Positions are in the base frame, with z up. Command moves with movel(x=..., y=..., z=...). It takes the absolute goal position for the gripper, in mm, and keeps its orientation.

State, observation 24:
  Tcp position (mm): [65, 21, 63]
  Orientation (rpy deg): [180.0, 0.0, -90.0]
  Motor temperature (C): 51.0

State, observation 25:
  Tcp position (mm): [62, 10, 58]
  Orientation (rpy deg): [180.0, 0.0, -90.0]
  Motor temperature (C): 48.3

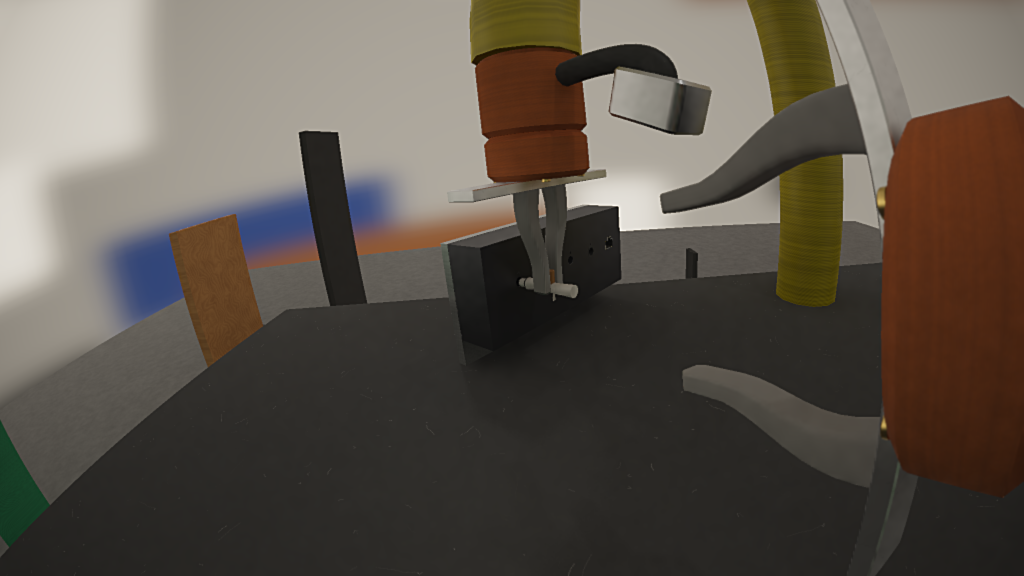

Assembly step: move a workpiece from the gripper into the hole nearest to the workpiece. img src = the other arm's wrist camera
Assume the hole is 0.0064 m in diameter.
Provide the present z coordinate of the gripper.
58
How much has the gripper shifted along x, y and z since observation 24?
[-3, -11, -5]
